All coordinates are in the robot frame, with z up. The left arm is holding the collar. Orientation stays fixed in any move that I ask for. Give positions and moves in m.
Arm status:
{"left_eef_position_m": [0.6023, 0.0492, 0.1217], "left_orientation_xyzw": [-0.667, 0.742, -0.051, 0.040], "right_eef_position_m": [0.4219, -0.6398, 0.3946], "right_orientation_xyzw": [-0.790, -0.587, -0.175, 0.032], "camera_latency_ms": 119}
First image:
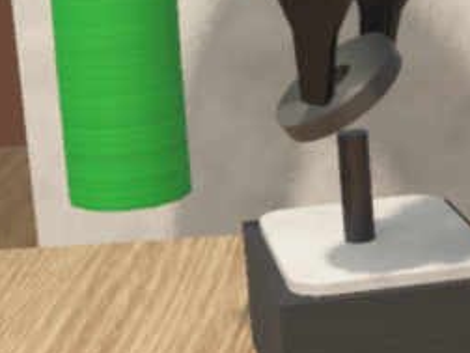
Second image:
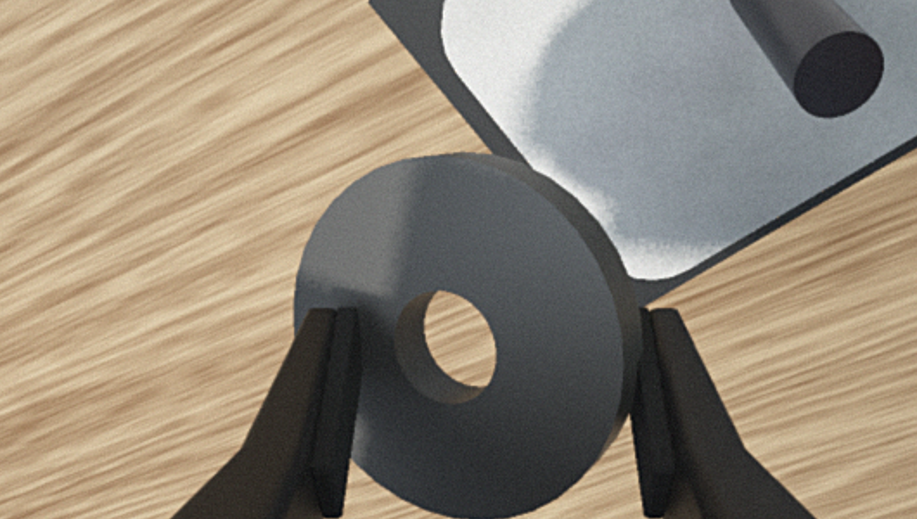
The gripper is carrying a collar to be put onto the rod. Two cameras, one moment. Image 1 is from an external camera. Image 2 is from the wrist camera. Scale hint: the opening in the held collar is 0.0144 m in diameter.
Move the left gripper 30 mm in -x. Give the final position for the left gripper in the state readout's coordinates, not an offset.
[0.5723, 0.0492, 0.1217]
